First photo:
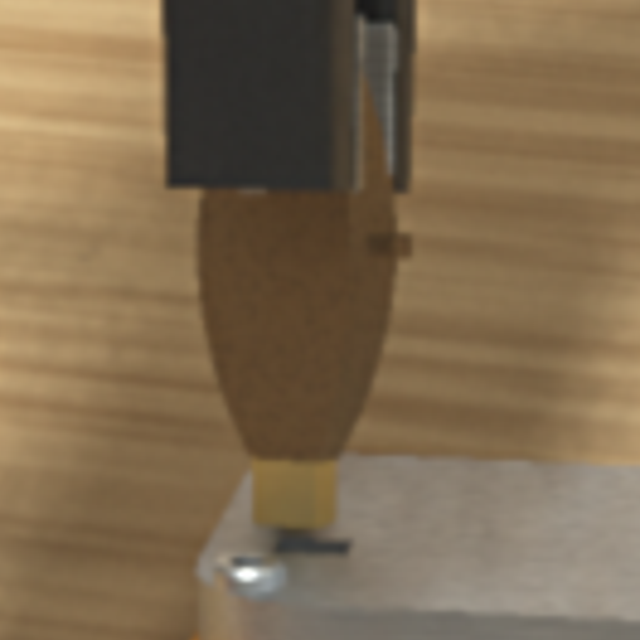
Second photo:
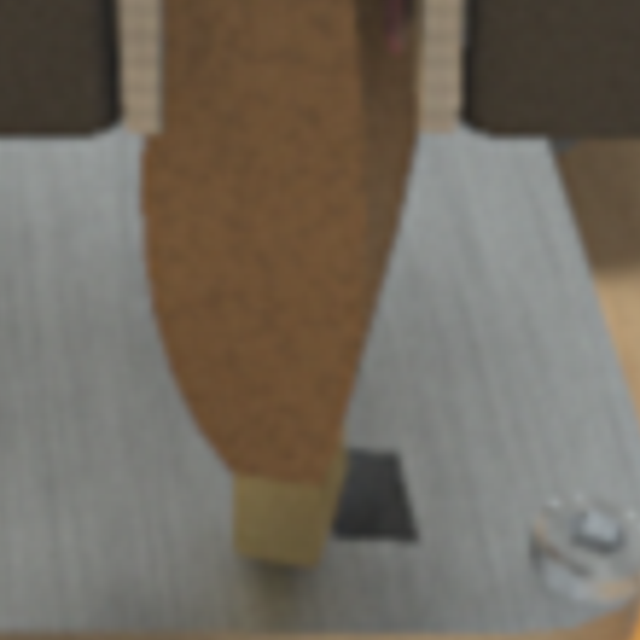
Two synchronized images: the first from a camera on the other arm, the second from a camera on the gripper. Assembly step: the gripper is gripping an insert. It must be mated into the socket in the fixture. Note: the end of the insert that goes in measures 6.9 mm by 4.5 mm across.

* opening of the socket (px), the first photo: (313, 546)
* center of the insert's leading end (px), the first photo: (294, 524)
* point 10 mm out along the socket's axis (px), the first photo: (314, 445)
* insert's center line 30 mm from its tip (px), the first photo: (297, 212)
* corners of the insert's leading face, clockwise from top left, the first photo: (252, 524), (273, 519), (336, 524), (315, 530)
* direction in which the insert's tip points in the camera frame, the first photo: [-0.02, 0.98, 0.20]
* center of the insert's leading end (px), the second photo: (290, 517)
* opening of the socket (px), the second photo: (366, 494)
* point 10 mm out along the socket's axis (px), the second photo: (400, 356)
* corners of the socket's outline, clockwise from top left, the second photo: (314, 448), (398, 449), (420, 542), (334, 541)
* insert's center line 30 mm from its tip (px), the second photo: (290, 63)
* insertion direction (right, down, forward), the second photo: [-0.16, 0.75, 0.65]
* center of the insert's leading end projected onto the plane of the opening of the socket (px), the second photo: (288, 526)
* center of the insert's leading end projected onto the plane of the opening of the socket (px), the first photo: (294, 531)
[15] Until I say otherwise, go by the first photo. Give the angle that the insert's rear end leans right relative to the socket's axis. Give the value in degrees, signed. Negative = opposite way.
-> 0
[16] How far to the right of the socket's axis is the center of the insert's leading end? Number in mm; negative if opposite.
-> -1.9
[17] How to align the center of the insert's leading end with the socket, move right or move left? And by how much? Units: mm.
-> right, 1.9 mm
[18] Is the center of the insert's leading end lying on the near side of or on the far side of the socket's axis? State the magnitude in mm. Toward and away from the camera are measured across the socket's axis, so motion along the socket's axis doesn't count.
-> far side, 5.0 mm
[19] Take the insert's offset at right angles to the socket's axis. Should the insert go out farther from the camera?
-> No
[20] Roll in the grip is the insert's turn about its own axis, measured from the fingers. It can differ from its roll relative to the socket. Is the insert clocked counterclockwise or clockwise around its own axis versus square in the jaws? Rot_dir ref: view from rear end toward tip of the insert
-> clockwise
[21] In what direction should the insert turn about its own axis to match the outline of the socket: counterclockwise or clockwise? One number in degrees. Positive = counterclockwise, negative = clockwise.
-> 20
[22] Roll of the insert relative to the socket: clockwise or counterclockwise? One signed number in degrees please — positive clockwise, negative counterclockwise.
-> 20
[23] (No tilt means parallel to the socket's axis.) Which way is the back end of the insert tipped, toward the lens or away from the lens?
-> Away from the lens
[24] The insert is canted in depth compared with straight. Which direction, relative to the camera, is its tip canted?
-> Toward the camera
